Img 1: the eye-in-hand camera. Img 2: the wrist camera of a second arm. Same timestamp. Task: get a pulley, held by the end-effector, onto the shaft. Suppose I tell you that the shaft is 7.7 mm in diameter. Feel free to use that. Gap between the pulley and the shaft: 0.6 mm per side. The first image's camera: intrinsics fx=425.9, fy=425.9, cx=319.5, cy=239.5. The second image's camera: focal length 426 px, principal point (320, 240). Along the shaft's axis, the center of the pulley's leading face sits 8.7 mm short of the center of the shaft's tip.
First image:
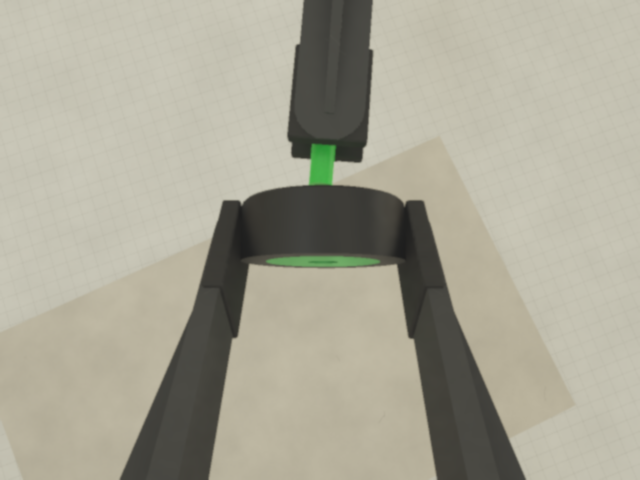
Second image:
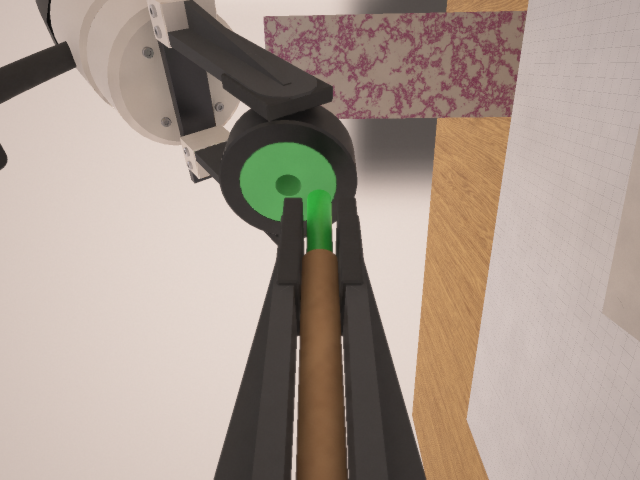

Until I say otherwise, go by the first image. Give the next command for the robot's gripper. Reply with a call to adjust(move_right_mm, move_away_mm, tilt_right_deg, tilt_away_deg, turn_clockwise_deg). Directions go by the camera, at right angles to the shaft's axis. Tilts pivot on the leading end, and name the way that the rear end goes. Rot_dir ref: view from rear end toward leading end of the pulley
adjust(-1.3, 10.5, -4, 0, 0)
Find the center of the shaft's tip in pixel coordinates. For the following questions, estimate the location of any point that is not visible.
(320, 185)
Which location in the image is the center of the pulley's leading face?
(323, 205)
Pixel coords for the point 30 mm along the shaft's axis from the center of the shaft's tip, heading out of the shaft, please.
(312, 278)
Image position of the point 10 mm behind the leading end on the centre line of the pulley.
(323, 238)
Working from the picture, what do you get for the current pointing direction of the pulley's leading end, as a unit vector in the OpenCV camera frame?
[0.00, -0.99, 0.14]
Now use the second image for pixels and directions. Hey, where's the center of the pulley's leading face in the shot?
(288, 185)
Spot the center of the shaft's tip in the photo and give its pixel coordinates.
(319, 198)
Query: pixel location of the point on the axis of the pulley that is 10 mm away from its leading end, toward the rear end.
(289, 169)
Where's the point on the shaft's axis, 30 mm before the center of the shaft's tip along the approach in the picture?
(318, 145)
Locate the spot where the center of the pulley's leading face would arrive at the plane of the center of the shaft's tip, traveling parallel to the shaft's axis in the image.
(287, 202)
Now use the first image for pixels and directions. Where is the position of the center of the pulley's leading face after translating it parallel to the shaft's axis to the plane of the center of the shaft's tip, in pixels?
(325, 176)
